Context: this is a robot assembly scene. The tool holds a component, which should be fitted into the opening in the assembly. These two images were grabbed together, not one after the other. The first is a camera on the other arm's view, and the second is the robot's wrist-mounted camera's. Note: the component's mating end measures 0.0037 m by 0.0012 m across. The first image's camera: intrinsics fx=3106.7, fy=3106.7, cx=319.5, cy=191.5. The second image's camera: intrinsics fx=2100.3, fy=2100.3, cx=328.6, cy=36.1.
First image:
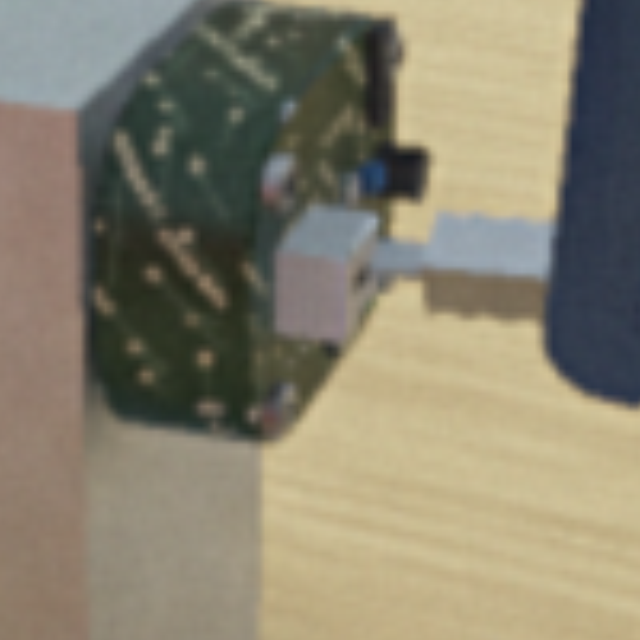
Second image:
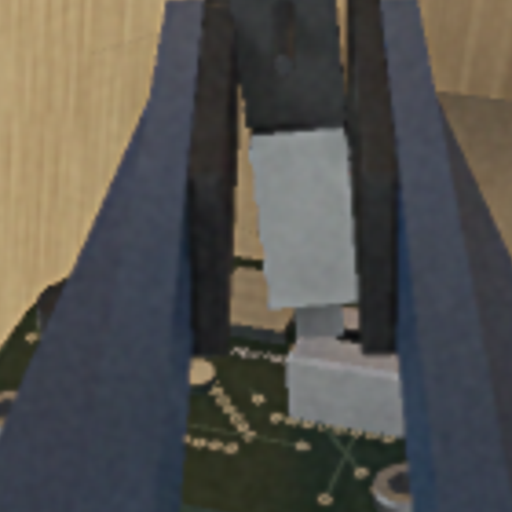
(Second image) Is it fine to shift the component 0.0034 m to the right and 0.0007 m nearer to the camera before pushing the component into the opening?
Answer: Not yet. Tilt the component's rear end 2° to the right, pivoting on its leading end. Twist it 19° clockwise, as seen from its rear end. Then make that move, and slide it straight in.
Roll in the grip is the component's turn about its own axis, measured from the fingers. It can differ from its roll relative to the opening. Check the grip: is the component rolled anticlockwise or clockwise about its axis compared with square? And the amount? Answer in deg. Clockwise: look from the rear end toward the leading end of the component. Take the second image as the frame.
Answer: Can't tell exactly from this view: probably between 10° clockwise and 19° anticlockwise. A closer look or another angle would help.
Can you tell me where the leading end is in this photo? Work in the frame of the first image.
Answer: [375, 257]
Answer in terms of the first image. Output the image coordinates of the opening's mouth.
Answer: [361, 277]
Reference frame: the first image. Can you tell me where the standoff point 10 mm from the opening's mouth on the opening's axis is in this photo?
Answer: [474, 293]
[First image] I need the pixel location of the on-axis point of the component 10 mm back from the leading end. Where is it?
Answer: [487, 267]
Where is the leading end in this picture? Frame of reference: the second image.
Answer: [320, 332]
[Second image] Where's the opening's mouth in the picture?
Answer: [363, 337]
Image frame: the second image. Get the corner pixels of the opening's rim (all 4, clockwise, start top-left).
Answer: [341, 327], [392, 336], [386, 348], [335, 339]
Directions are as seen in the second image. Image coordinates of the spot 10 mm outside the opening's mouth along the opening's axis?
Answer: [359, 233]
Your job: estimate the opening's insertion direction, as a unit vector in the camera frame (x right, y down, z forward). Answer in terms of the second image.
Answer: [0.04, 0.87, 0.49]
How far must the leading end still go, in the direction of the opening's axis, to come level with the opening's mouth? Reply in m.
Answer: 0.0002 m
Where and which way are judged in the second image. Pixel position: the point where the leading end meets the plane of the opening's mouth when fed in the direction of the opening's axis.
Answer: [320, 334]
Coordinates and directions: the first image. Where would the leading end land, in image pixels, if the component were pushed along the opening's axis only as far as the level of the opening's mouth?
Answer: [372, 257]
